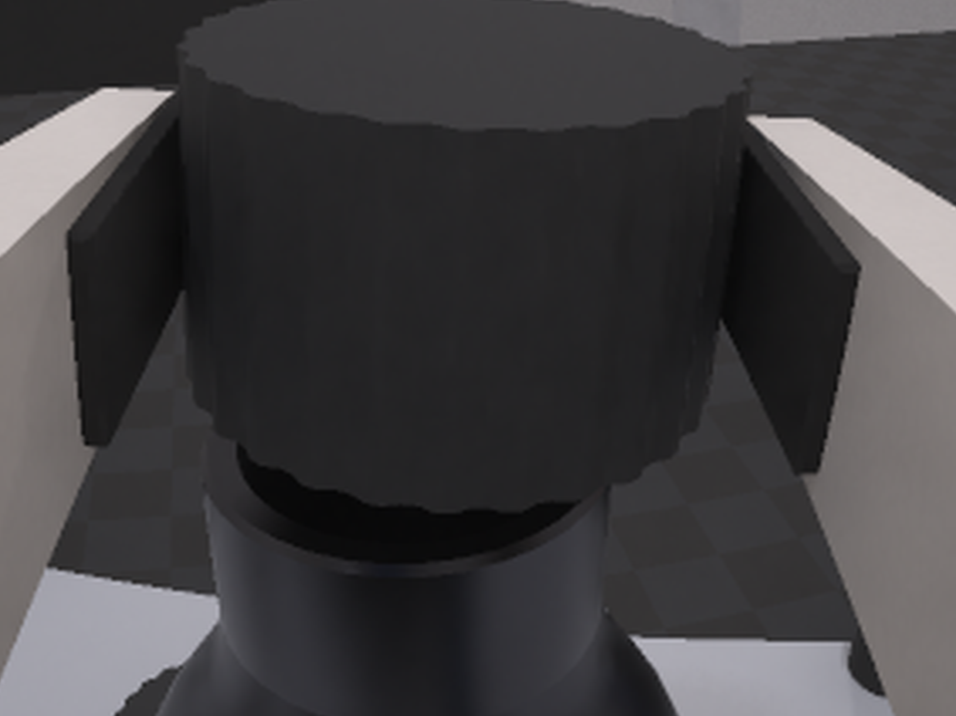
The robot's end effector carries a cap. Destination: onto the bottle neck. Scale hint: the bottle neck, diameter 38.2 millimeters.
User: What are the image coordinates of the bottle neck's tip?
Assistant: (406, 439)

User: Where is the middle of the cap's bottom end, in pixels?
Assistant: (448, 362)

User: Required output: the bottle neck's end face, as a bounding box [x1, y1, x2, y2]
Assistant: [207, 344, 605, 563]

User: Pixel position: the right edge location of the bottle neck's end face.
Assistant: (603, 432)

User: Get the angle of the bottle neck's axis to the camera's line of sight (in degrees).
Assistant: 56.3

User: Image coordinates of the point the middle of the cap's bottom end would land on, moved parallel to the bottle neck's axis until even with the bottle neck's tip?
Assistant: (449, 467)

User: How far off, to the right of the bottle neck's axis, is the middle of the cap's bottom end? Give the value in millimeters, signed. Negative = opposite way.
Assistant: 4

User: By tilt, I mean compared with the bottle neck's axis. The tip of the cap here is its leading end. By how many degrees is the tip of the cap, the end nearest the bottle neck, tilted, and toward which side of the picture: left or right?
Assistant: 3.6° to the left

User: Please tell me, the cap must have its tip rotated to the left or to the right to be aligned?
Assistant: To the right.

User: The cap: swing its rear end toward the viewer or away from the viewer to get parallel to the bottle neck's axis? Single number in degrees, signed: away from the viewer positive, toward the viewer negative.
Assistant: -1.3

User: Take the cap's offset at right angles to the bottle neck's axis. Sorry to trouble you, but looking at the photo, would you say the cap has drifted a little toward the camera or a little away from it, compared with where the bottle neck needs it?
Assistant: toward

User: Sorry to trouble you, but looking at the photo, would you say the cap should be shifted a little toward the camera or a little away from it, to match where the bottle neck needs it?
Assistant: away
